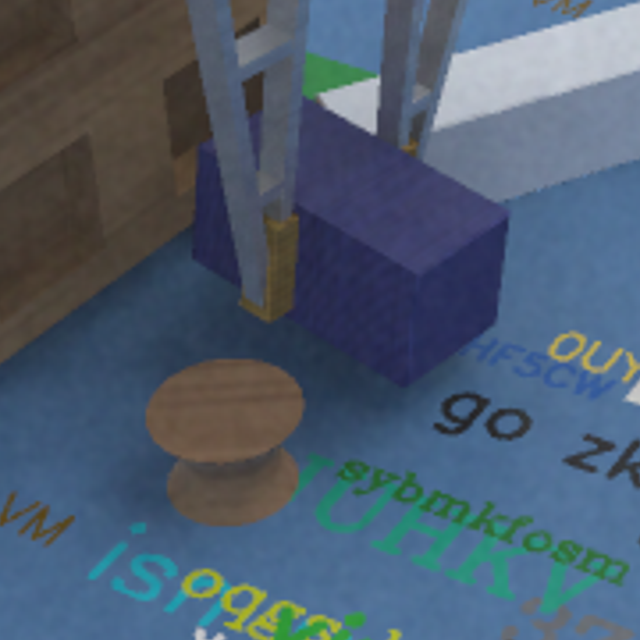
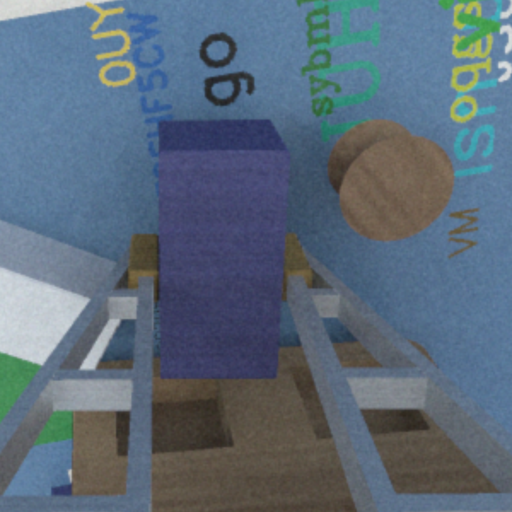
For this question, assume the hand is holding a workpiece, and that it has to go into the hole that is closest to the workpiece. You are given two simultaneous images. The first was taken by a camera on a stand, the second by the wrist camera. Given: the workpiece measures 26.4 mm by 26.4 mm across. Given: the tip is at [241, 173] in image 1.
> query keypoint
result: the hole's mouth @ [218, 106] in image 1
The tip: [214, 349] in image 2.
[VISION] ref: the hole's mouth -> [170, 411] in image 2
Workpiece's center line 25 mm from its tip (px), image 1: [340, 230]
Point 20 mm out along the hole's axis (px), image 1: [295, 140]
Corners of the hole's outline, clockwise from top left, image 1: [162, 81], [259, 16], [270, 130], [176, 197]
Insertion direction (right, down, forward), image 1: [-0.81, -0.31, 0.49]
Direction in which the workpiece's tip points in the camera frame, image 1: [-0.79, -0.40, 0.46]
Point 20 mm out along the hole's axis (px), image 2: [168, 346]
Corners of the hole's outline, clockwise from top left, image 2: [113, 380], [216, 372], [234, 446], [117, 456]
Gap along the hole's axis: 16 mm
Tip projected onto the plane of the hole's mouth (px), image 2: [214, 401]
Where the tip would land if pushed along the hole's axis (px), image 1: [179, 145]

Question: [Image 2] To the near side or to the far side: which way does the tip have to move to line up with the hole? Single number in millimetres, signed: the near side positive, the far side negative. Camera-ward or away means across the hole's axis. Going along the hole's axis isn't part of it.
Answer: +4

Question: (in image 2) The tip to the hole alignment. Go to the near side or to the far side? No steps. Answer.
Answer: Near side

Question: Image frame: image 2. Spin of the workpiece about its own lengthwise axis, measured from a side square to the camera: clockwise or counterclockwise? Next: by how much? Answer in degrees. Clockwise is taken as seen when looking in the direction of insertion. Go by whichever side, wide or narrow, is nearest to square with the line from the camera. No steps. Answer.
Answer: 5 degrees counterclockwise

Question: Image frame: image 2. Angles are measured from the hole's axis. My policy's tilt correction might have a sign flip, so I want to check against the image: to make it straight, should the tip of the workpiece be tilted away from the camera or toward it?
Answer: The tip should be tilted away from the camera.

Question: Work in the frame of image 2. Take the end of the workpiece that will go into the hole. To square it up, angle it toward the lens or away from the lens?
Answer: Away from the lens

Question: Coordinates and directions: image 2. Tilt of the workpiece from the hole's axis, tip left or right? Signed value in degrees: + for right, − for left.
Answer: -1

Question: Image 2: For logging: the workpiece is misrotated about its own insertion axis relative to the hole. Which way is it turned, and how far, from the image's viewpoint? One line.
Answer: clockwise 5 degrees

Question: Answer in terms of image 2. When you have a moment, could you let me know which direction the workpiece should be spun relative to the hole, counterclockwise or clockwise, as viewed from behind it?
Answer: Counterclockwise
